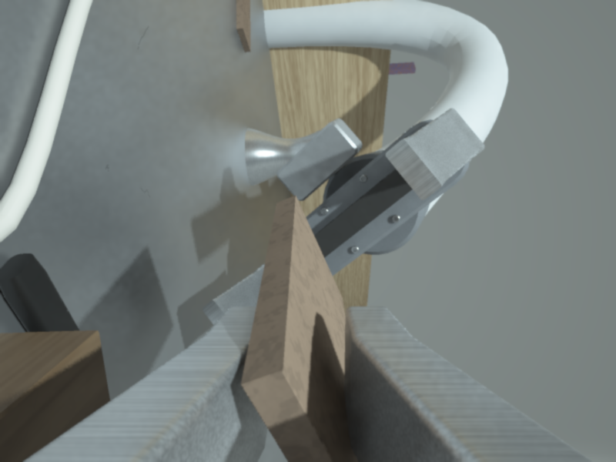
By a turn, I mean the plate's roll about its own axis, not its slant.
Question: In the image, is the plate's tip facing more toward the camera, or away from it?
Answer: Away

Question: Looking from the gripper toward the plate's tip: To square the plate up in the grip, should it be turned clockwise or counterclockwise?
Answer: Clockwise

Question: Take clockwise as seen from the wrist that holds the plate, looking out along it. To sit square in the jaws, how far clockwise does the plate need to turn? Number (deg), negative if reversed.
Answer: 23

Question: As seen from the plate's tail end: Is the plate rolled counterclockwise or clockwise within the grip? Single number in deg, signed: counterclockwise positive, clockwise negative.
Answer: 23
